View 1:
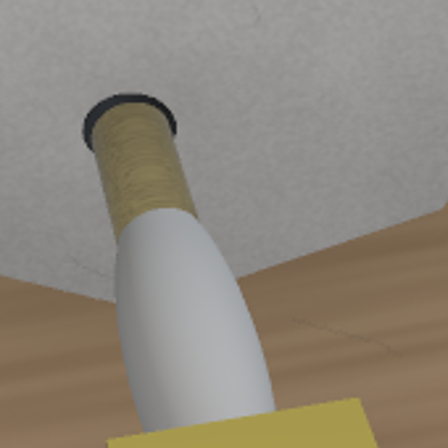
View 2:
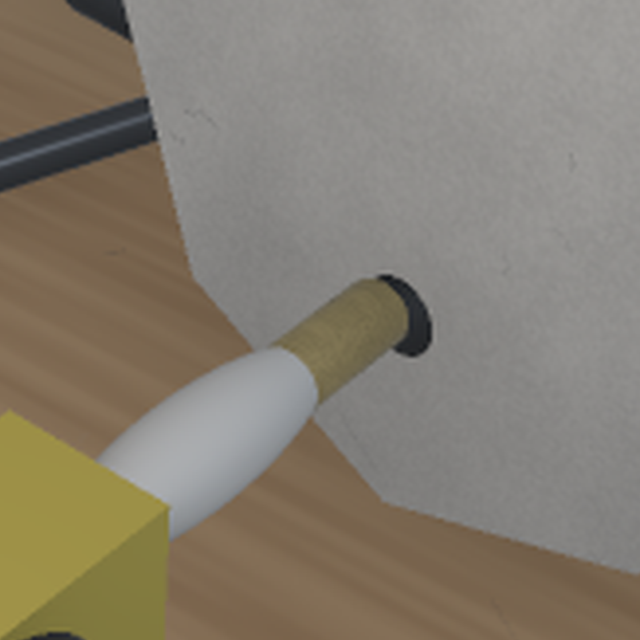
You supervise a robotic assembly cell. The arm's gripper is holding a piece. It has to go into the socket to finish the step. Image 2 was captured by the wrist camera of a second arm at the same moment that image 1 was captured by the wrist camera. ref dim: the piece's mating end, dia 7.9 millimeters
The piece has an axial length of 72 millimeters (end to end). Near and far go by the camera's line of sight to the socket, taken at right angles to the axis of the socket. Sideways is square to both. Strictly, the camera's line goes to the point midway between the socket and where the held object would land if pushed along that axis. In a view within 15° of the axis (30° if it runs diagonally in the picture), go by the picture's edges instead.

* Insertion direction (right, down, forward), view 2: [0.74, -0.39, 0.54]
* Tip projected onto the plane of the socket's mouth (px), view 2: [400, 298]
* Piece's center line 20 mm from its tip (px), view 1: [168, 269]

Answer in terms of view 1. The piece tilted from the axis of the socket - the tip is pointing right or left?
Left

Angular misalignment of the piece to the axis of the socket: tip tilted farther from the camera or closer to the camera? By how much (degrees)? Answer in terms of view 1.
1° farther

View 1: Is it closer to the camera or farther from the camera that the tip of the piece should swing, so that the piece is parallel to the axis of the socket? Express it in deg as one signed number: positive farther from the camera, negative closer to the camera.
-1
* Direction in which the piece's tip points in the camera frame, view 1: [-0.22, -0.60, 0.77]
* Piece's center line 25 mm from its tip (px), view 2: [230, 424]
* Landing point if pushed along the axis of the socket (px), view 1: [128, 111]
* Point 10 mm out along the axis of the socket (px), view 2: [333, 354]
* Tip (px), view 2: [378, 310]

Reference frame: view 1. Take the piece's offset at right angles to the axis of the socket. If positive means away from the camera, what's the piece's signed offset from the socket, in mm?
-2.4 mm

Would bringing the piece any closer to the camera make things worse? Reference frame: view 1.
Yes
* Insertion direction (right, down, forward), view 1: [-0.09, -0.62, 0.78]
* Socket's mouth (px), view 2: [398, 316]
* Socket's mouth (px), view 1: [129, 129]
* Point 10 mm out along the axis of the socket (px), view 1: [133, 195]
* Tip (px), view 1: [129, 132]
